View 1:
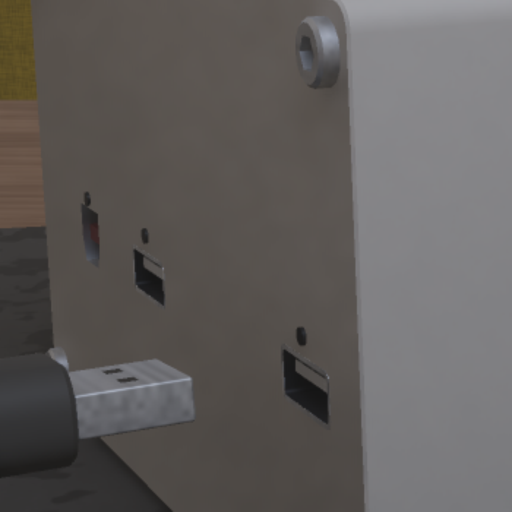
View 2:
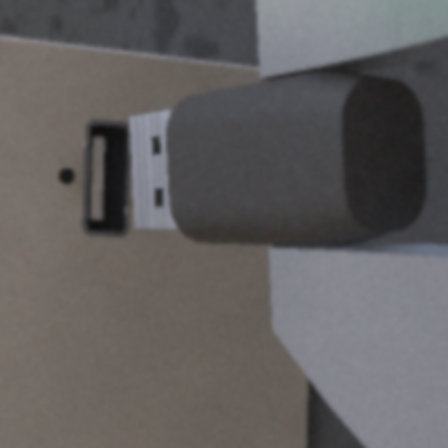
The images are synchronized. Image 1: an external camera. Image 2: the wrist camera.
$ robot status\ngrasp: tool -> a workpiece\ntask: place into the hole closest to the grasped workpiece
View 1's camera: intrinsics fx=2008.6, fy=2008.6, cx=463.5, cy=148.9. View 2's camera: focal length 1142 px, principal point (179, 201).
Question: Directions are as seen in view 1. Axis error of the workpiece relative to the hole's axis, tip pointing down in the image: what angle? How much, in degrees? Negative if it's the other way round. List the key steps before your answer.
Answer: Tip at (176, 389)
10 mm back along its center line: (79, 404)
If it were straight, that would be at (79, 404)
The difference has a component of 0.0 px up in the image
At about 10.16 px/mm, that's 0.0 / 10.16 = 0.0 mm
Its back end leans asin(0.0 / 10) = 0° that way
Final answer: 0
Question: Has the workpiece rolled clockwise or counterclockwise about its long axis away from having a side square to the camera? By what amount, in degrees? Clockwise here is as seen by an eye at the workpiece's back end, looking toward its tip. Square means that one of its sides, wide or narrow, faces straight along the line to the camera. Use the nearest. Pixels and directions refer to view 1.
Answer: Clockwise, 12°
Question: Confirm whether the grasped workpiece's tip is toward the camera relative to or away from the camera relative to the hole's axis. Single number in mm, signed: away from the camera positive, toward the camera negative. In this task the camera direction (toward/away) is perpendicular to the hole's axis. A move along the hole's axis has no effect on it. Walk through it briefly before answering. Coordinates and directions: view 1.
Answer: View 1: tip at (176, 389), hole at (305, 385)
View 2: tip at (150, 172), hole at (107, 178)
Let g be the gap along the axis, d the offset away from view 1's camera, and s the offset downward in view 1
s ≈ -1.8 mm
In view 1 it looks 12.8 mm out along the axis: 0.94 g + 0.34 d = 12.8
In view 2 it looks -0.3 mm across the axis (down is positive): 0.98 d - 0.19 s = -0.3
Solving: g = 13.9 mm, d = -0.7 mm
Final answer: -0.7
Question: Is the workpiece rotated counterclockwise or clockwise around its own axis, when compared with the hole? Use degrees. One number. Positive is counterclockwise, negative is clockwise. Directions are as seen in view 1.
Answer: 5
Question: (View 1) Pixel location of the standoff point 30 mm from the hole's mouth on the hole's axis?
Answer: (18, 432)
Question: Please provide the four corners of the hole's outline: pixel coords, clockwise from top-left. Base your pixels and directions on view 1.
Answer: (282, 347), (327, 377), (329, 426), (284, 394)
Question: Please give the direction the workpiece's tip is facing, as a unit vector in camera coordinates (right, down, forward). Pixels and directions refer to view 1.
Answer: [0.90, -0.10, 0.42]
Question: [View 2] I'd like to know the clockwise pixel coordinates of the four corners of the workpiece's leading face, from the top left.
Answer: (128, 116), (165, 116), (171, 227), (134, 230)
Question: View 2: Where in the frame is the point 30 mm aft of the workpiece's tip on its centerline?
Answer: (321, 159)
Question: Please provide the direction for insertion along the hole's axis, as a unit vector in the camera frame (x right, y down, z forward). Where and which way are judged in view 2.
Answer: [-0.50, 0.01, 0.86]
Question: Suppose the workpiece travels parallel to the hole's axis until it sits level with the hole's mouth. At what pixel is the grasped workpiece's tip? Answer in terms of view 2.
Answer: (93, 176)
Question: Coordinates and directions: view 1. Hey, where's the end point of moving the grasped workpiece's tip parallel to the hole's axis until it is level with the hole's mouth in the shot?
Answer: (304, 368)
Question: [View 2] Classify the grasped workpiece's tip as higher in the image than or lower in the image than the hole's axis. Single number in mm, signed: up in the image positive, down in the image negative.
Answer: 0.3
